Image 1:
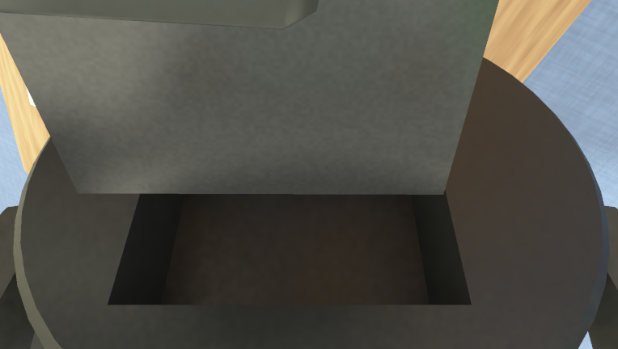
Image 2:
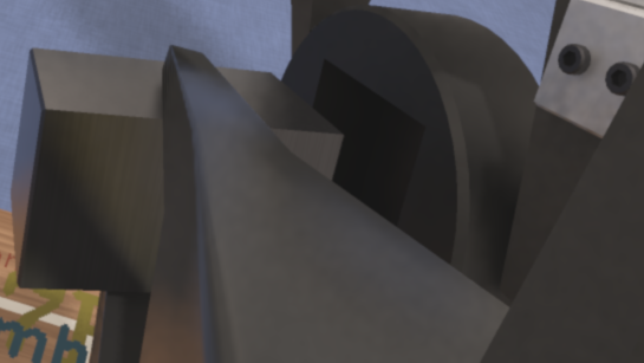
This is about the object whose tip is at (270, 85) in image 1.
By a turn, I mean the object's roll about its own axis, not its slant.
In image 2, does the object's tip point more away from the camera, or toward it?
away
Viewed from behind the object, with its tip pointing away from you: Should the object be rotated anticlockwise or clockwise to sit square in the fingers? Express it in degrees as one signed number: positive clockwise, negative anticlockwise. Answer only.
4
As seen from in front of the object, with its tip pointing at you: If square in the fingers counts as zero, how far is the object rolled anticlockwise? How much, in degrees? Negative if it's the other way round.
-4
